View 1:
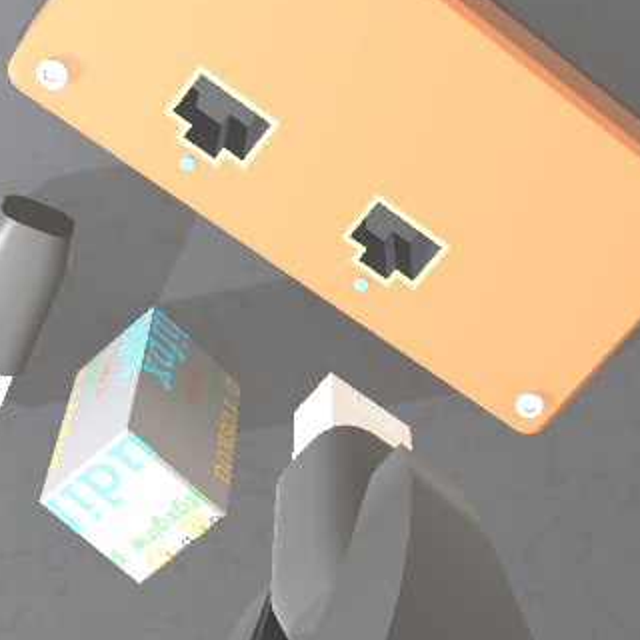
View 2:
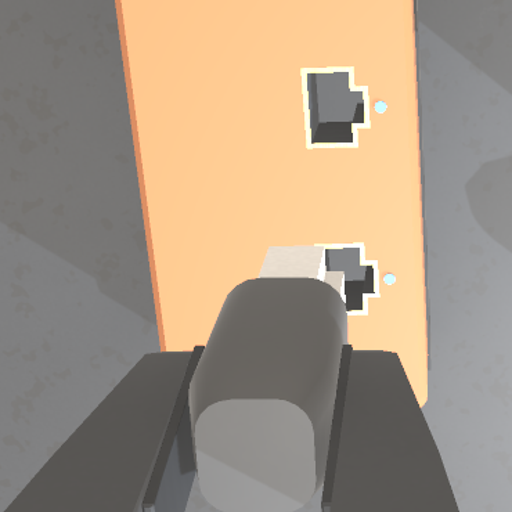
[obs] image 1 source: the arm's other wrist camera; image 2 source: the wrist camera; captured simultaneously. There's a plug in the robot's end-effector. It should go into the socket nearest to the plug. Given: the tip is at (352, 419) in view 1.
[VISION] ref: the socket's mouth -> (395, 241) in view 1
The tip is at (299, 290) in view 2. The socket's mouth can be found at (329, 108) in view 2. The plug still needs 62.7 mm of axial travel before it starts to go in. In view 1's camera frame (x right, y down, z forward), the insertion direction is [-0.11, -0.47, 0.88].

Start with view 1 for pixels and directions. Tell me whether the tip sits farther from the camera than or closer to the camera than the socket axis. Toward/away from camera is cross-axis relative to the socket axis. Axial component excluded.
closer
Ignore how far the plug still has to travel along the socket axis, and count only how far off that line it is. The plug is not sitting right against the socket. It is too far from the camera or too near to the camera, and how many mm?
Too near to the camera, by 4.5 mm.
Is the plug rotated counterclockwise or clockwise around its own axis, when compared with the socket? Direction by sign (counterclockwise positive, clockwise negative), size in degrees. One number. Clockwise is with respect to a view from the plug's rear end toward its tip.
-1.6
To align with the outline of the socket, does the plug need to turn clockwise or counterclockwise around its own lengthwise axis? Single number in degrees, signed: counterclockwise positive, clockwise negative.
1.6
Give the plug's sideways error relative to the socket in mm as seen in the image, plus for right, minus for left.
-6.6 mm
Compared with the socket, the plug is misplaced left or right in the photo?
Left
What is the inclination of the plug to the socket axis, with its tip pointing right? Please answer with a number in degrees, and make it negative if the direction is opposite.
-0.2
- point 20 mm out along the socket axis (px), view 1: (400, 297)
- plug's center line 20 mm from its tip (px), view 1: (355, 513)
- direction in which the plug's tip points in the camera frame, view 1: [-0.12, -0.49, 0.87]
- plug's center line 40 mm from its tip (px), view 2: (257, 450)
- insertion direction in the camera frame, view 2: [-0.03, -0.36, 0.93]
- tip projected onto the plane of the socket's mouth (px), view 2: (337, 153)
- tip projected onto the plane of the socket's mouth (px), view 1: (350, 215)
